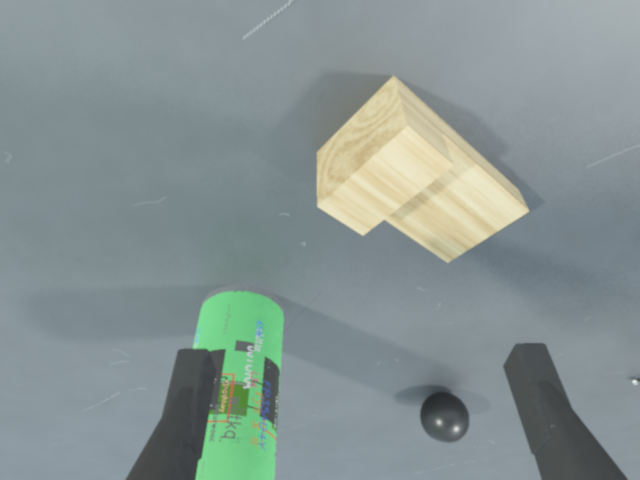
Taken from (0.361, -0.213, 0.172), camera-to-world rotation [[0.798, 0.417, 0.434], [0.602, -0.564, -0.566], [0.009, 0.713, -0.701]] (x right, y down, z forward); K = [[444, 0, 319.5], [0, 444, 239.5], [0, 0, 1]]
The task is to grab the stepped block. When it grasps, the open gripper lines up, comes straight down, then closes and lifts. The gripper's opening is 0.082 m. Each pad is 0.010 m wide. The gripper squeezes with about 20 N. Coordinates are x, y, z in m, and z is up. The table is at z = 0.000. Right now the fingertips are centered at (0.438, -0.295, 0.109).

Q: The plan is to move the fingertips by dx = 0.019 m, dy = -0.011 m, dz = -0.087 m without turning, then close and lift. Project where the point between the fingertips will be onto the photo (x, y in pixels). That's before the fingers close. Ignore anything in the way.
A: (362, 205)

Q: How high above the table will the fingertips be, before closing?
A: 0.021 m

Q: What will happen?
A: It slips out as the fingers close.

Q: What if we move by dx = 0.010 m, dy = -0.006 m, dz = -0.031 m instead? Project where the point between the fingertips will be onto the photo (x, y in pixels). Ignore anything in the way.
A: (364, 291)

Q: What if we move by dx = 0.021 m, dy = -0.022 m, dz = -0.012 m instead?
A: (361, 371)

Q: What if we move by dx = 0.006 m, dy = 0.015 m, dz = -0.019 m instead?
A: (404, 283)

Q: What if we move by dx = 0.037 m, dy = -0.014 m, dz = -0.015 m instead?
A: (410, 367)

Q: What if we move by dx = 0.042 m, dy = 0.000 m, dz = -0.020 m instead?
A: (447, 341)

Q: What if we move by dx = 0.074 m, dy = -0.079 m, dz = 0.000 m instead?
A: (370, 478)

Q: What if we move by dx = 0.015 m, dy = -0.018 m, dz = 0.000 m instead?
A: (359, 394)

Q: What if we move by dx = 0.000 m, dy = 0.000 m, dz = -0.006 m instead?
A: (358, 338)
